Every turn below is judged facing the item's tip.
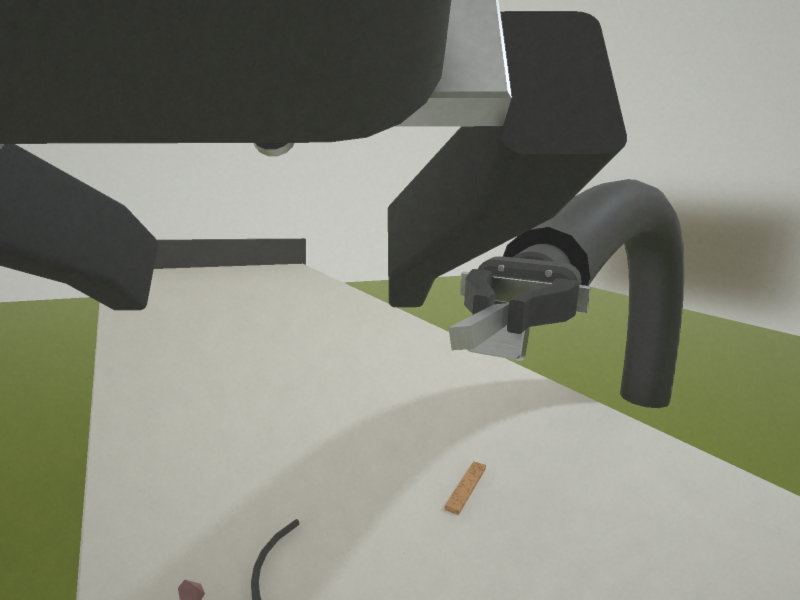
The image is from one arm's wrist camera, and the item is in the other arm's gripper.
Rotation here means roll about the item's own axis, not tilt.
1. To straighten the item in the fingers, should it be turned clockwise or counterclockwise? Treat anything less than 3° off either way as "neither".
Clockwise
